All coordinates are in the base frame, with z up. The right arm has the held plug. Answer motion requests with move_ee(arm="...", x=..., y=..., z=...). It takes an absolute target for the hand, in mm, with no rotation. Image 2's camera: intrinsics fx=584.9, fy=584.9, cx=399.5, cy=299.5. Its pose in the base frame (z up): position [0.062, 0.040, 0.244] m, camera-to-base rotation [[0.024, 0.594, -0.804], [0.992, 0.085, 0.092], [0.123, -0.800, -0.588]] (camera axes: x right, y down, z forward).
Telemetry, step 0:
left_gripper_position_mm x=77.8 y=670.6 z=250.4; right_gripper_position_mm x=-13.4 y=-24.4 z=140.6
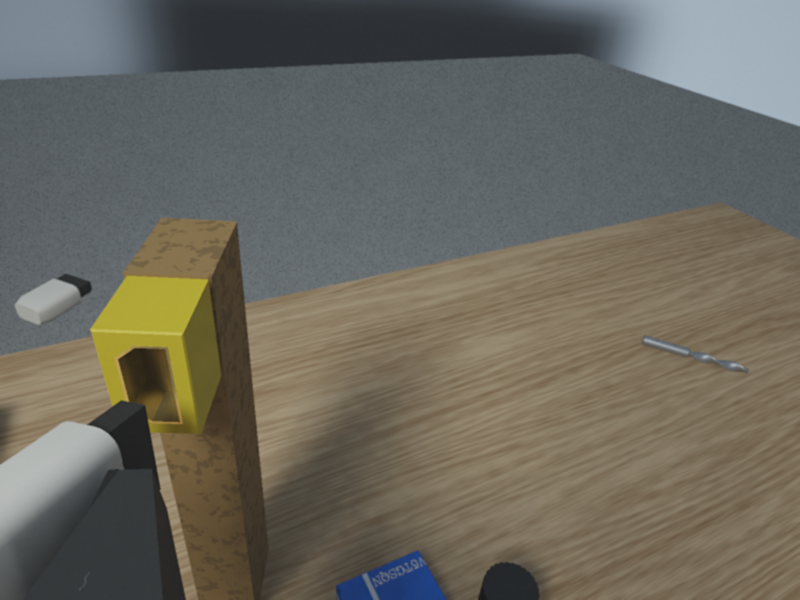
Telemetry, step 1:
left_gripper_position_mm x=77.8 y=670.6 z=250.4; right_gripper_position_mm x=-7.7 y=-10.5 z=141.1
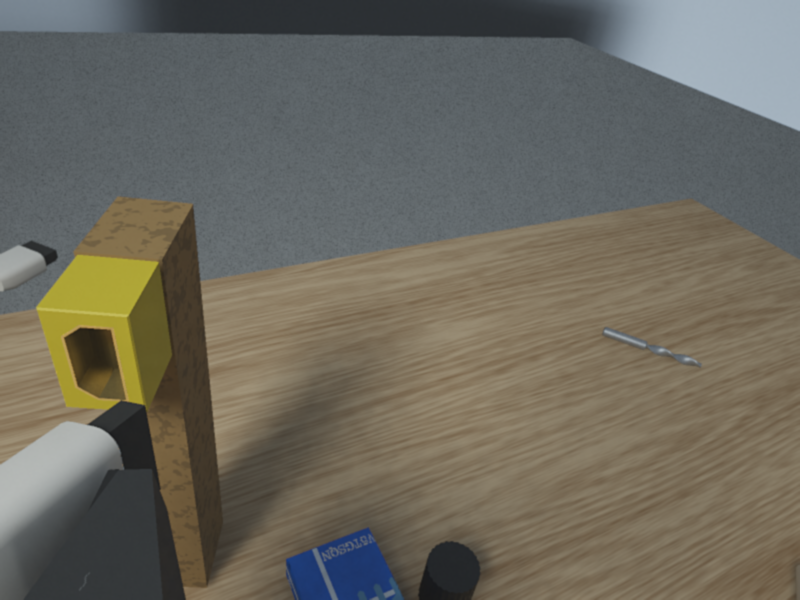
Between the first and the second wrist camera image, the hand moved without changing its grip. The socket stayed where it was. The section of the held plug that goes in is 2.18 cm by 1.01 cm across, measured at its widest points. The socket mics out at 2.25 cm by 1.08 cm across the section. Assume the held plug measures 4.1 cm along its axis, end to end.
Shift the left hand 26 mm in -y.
move_ee(arm="left", x=77.8, y=644.6, z=250.4)
